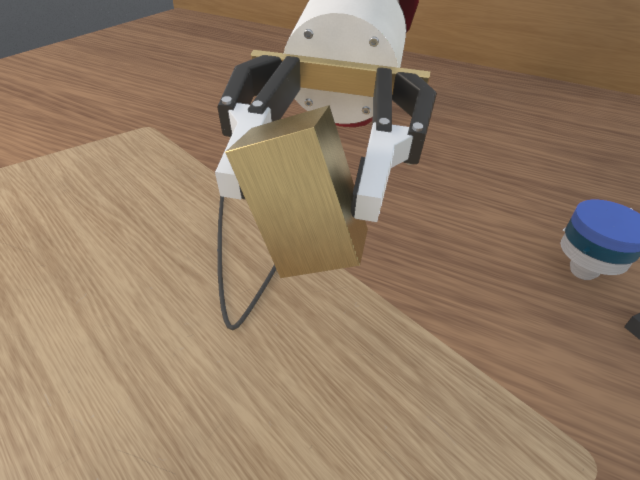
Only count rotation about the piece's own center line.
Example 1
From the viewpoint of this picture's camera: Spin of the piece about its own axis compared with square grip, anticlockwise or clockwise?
anticlockwise
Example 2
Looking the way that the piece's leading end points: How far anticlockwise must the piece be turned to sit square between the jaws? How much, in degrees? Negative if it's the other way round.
23
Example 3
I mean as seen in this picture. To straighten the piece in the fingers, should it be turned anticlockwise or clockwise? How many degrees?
clockwise, 23°
